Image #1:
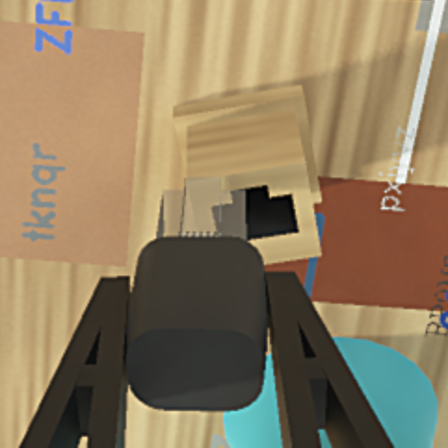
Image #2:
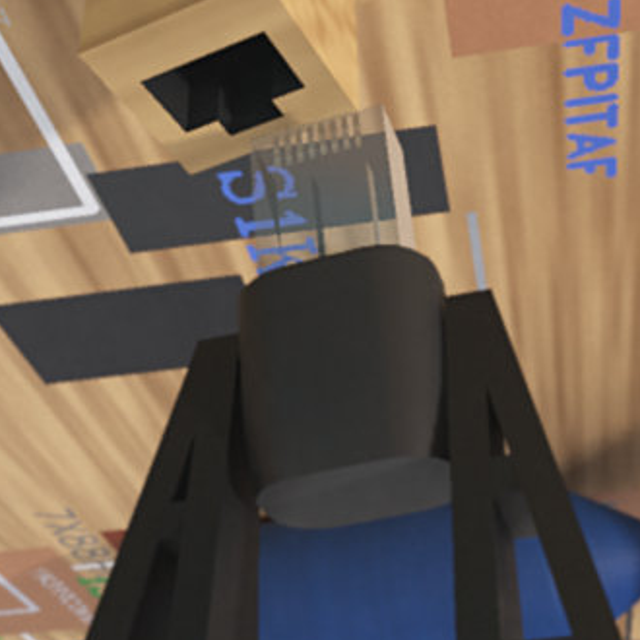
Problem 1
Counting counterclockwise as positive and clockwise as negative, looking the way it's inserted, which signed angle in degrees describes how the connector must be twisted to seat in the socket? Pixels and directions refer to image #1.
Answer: 9.4°

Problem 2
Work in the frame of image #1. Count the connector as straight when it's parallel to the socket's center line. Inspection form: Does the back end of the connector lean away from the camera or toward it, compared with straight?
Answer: The back end leans 4.5° toward the camera.

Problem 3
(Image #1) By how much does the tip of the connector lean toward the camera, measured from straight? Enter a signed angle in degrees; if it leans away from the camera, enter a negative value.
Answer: -4.5°

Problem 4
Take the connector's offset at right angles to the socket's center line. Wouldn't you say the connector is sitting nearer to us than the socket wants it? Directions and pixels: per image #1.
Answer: Yes

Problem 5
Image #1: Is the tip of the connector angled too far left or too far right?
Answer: Too far right

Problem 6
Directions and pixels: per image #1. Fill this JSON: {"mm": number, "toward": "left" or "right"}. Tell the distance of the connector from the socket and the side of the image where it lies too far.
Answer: {"mm": 7.3, "toward": "left"}

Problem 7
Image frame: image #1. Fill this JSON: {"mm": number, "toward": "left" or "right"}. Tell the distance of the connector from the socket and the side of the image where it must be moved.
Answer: {"mm": 7.3, "toward": "right"}

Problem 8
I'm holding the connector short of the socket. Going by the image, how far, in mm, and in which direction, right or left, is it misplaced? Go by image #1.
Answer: 7.3 mm, left
